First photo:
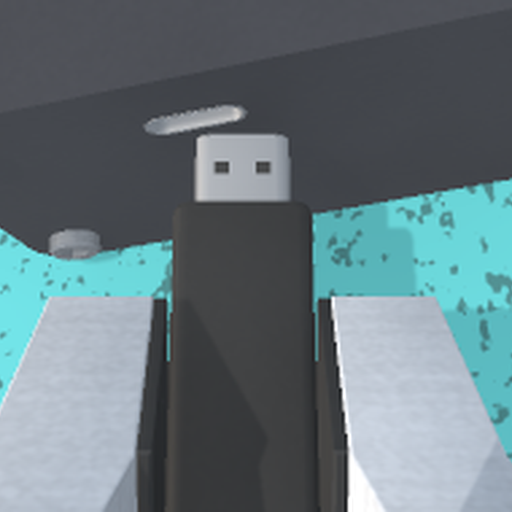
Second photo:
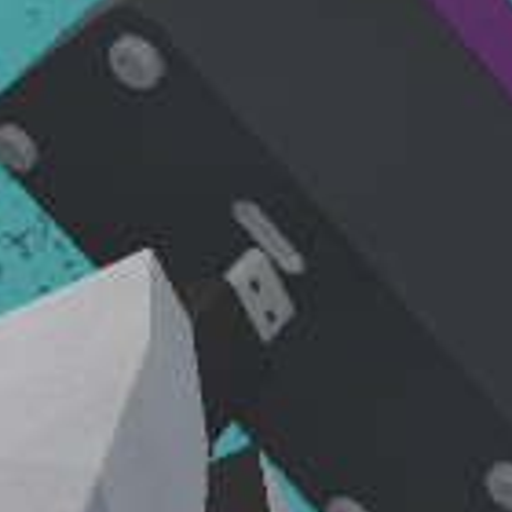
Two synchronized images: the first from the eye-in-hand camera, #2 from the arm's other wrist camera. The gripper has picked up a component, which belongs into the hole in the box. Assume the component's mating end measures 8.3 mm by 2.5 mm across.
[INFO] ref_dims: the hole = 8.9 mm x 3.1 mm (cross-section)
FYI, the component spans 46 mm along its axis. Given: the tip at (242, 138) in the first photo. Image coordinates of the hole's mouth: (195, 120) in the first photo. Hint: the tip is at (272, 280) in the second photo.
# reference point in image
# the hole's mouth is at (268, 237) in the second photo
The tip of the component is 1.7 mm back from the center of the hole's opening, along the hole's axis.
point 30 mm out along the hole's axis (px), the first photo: (214, 474)
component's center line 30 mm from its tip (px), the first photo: (242, 495)
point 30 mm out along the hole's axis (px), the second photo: (87, 453)
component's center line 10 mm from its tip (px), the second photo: (213, 343)
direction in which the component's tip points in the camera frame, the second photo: [0.62, -0.54, 0.57]
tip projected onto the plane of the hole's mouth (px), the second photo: (281, 269)
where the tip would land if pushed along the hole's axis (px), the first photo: (241, 121)
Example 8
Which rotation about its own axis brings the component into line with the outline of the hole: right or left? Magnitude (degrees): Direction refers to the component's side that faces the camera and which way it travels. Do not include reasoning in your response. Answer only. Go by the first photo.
left, 18°
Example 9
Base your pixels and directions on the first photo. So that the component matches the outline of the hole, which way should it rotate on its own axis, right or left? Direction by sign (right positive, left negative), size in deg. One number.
-18
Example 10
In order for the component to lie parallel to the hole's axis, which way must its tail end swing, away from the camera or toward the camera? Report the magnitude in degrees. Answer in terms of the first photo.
0°
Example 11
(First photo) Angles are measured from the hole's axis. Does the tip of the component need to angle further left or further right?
Further left
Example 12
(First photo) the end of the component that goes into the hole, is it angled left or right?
right
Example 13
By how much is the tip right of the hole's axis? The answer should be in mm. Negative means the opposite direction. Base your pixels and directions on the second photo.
3.0
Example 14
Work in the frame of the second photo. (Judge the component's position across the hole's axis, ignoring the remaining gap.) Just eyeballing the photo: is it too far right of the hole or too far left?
It's too far right.
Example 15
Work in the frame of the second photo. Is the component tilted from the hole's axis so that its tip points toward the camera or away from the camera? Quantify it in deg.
away, 3°
